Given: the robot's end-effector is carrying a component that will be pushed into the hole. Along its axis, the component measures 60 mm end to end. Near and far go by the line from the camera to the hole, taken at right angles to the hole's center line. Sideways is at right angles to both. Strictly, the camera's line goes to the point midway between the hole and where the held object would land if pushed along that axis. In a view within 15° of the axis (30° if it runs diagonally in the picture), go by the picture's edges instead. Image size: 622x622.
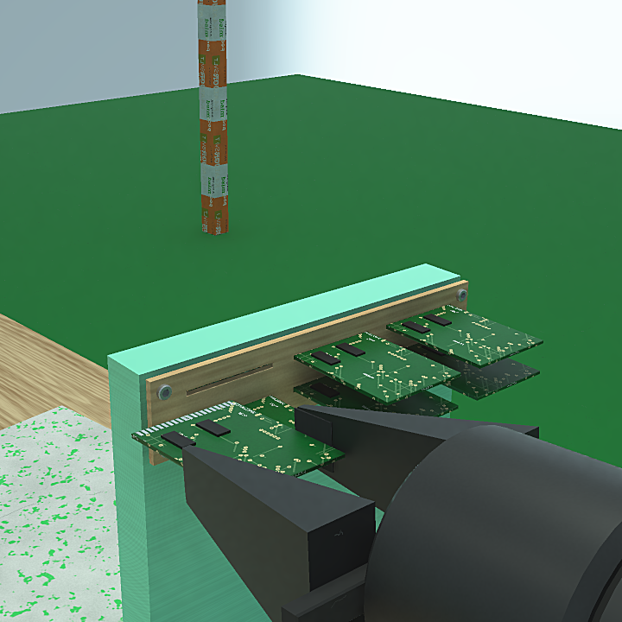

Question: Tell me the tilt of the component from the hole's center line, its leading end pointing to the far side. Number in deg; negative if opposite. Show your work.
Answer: If it were straight, the component would be seen about 42° from end-on
It's seen about 40° from end-on
Its back end leans 42 - 40 = 2° to the near side, so its leading end points to the far side
Answer: 2
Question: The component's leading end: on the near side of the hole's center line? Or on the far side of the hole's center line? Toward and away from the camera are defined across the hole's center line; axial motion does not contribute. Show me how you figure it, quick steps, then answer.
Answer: Leading end at (183, 418), hole at (231, 379)
Gap along the axis ≈ 28.8 mm
Pushed straight in, it lands at (138, 389)
Its miss has a component of 73.3 px to the near side
Scale that way ≈ 1.97 px/mm
Offset = 73.3 / 1.97 = 37.2 mm
Answer: Near side
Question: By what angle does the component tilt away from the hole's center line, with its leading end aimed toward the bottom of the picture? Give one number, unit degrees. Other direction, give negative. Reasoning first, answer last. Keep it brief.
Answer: Leading end at (183, 418)
50 mm back along its center line: (273, 465)
If it were straight, that would be at (273, 475)
The difference has a component of 9.4 px toward the top of the picture
At about 3.22 px/mm, that's 9.4 / 3.22 = 2.9 mm
Its back end leans asin(2.9 / 50) = 3° that way, so its leading end points toward the bottom of the picture
Answer: 3
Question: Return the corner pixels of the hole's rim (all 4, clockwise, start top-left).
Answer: (186, 391), (272, 363), (272, 367), (186, 396)
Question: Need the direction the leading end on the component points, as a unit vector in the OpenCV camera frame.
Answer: [-0.66, -0.22, 0.72]
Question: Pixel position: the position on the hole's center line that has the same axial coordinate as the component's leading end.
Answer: (277, 404)
